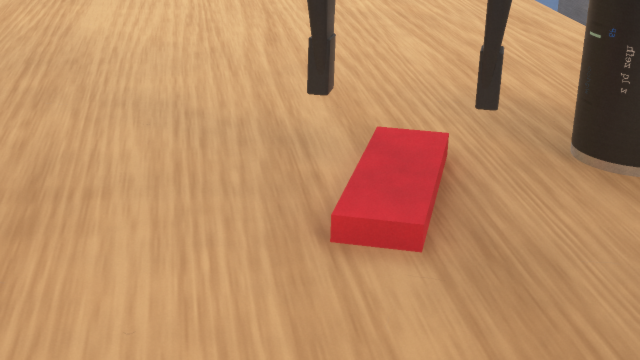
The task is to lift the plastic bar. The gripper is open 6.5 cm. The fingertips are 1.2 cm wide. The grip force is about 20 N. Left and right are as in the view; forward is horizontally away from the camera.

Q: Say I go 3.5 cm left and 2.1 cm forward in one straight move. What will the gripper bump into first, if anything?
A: Nothing
